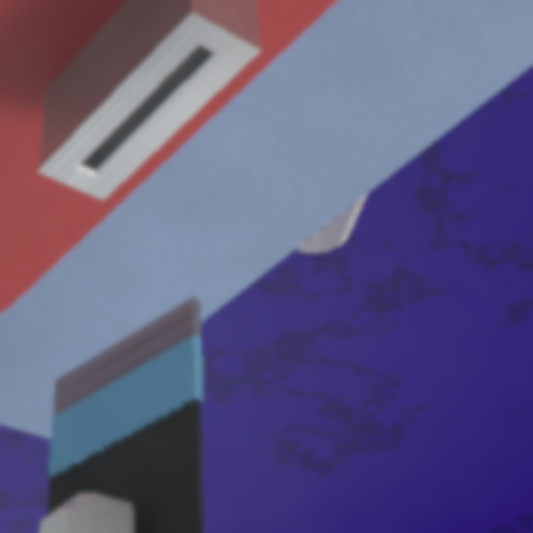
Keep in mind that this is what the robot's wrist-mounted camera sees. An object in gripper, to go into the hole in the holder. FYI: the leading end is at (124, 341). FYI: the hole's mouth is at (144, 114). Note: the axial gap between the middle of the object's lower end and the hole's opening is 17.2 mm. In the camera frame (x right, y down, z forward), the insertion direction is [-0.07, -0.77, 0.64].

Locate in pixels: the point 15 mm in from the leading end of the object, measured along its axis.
(120, 495)
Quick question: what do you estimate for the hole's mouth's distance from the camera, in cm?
10.8 cm
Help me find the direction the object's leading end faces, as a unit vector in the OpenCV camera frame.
[-0.07, -0.77, 0.64]
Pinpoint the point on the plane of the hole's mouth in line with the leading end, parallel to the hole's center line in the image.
(128, 197)
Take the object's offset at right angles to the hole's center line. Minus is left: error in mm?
-1 mm
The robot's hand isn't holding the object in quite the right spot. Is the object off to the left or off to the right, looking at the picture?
It's off to the left.
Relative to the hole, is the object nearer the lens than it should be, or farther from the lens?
Farther
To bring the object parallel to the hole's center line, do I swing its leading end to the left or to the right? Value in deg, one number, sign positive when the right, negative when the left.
0
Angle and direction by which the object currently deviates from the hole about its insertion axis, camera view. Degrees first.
8° clockwise
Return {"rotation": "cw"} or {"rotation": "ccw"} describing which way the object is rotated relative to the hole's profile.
{"rotation": "cw"}
